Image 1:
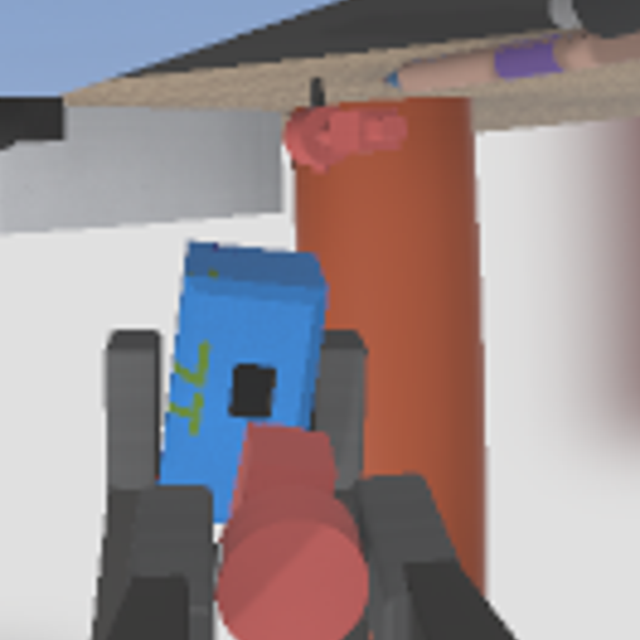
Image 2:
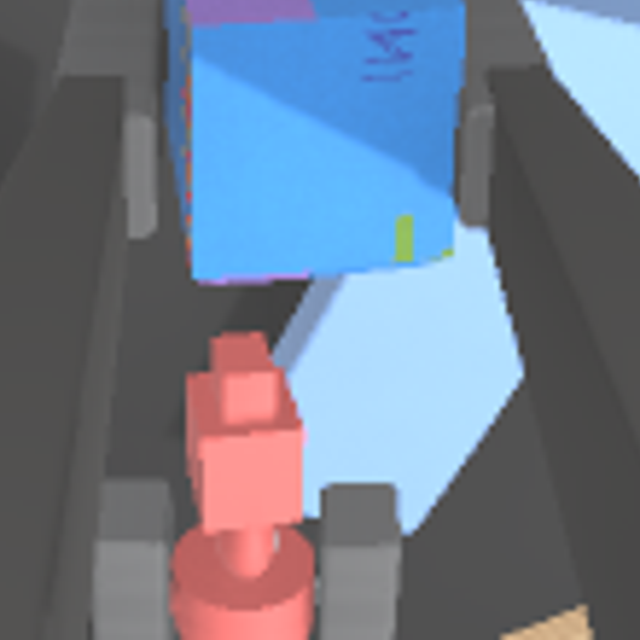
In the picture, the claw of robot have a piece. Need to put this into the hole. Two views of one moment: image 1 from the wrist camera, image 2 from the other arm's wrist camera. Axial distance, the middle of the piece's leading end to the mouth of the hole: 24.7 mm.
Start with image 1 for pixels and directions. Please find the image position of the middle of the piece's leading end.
[277, 450]
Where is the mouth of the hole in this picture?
[252, 391]
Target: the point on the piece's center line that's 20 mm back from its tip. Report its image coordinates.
[283, 509]
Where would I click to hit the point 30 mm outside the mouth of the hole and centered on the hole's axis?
[260, 464]
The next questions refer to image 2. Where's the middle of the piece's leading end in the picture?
[243, 353]
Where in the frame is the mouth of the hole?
[269, 160]
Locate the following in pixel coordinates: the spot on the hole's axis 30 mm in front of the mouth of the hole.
[266, 390]
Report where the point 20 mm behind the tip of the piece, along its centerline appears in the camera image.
[243, 487]
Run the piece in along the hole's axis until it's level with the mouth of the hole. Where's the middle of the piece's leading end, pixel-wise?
[244, 161]
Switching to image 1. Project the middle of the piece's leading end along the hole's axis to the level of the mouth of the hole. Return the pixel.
[268, 392]
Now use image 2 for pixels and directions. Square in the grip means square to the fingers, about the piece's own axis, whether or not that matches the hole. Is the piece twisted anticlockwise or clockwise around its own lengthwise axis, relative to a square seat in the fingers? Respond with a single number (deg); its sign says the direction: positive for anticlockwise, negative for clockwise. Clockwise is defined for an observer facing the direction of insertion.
-12
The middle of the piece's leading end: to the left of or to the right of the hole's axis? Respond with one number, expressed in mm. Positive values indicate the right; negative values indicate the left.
-2.4
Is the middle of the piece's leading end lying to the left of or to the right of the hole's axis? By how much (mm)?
2.4 mm left
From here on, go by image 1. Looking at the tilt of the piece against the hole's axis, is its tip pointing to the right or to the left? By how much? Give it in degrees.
1° right
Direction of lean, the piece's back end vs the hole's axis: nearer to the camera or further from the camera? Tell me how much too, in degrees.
0°
